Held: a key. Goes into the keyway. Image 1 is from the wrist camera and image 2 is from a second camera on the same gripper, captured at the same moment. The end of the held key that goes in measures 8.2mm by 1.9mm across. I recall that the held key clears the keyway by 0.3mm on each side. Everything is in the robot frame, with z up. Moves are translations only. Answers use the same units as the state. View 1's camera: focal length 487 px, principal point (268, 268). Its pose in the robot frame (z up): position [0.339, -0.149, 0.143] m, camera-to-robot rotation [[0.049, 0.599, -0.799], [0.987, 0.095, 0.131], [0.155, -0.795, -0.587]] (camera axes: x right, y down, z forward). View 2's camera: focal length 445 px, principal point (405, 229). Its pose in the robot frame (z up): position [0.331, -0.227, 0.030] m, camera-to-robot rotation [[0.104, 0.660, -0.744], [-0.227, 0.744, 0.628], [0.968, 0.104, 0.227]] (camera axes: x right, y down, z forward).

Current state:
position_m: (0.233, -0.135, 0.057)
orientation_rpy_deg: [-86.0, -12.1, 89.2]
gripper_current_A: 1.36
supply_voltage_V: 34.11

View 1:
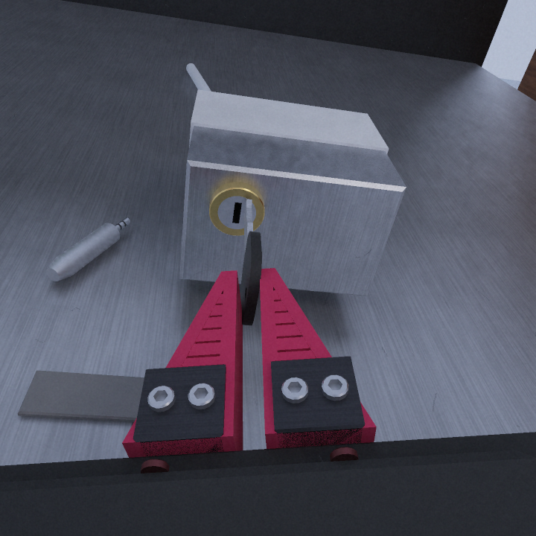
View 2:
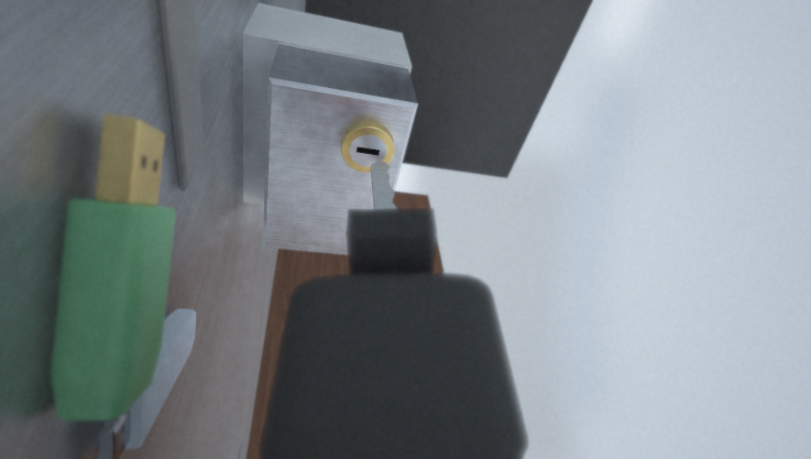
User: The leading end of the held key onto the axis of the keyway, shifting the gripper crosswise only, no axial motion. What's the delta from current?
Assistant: (0.000, -0.003, -0.006)

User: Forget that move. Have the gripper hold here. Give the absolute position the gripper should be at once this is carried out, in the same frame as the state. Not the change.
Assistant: (0.233, -0.135, 0.057)
